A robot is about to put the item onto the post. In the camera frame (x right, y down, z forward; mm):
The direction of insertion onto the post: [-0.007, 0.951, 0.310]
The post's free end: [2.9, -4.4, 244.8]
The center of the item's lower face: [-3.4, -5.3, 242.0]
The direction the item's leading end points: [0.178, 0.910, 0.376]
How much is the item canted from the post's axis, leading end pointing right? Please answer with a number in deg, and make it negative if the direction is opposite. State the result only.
11

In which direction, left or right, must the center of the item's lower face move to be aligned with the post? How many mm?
6.3 mm right

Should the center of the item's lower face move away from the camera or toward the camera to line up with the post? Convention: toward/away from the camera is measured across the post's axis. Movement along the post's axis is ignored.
Away

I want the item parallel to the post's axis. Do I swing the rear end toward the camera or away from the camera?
Away
